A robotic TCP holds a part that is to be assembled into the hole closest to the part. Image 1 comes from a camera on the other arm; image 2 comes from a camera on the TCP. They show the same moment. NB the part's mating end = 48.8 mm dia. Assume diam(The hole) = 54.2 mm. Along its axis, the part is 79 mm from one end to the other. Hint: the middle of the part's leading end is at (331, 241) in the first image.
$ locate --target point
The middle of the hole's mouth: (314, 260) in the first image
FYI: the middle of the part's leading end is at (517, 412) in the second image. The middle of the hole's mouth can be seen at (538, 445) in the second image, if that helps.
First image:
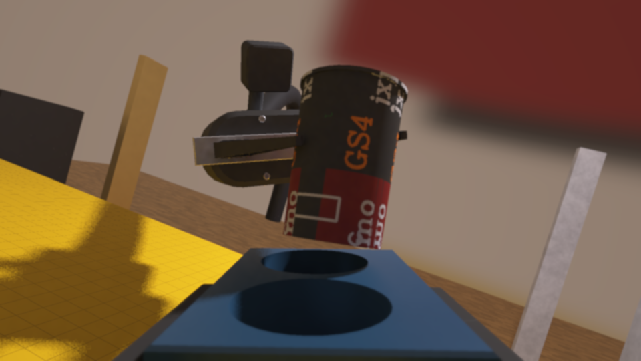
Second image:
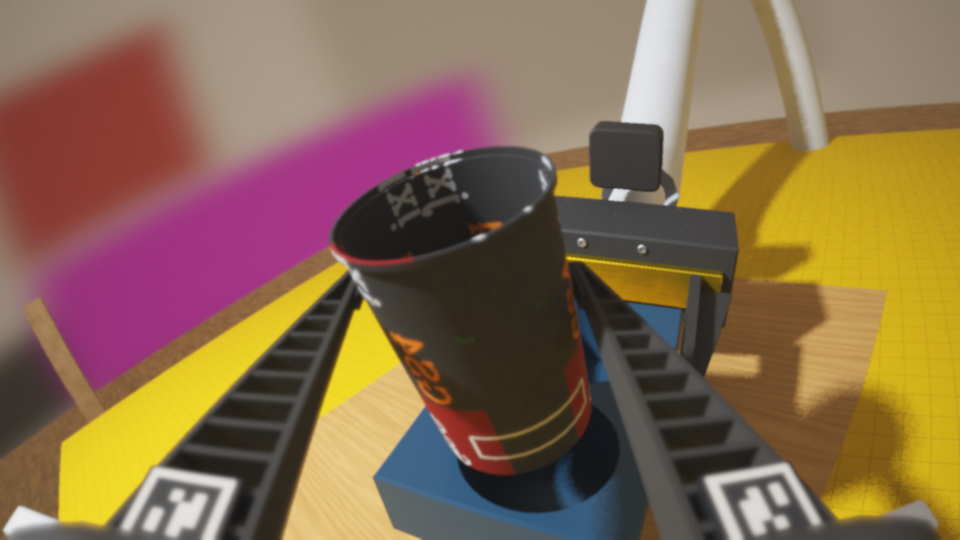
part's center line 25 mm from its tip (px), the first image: (338, 192)
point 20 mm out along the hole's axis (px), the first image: (314, 220)
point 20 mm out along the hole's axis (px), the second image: (537, 403)
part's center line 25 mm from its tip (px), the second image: (497, 359)
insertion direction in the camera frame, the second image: [0.09, 0.87, 0.48]
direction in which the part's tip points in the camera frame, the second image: [0.28, 0.81, 0.52]
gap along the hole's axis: 10.2 mm
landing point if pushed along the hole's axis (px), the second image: (518, 432)
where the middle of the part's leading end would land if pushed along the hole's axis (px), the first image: (331, 262)

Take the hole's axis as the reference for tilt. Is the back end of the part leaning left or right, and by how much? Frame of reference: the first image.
Right, 8.0°

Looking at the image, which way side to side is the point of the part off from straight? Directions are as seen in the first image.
Left

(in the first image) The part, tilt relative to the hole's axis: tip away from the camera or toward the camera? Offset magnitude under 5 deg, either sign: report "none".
toward

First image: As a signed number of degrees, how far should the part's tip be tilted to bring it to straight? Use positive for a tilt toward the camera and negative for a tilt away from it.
-8.3°

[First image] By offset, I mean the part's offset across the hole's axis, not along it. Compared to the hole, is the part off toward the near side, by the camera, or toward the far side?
Toward the near side, 3.6 mm.

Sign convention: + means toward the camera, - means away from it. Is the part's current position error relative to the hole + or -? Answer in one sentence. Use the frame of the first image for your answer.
The error is +.

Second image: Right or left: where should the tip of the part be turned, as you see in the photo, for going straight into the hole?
left

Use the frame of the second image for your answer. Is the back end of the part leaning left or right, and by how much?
Left, 10.5°
